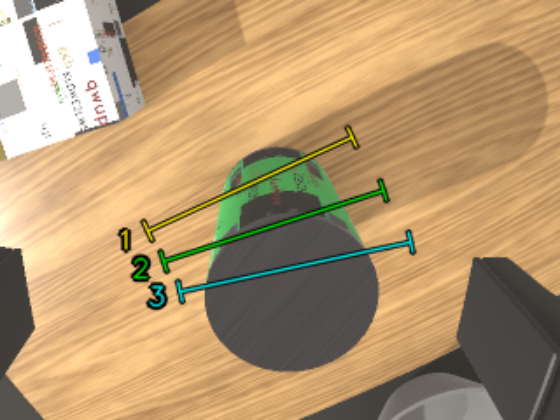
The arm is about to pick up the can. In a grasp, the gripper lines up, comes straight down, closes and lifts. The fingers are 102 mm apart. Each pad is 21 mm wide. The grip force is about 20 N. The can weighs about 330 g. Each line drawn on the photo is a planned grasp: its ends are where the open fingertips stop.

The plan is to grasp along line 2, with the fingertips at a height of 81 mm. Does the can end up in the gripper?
Yes
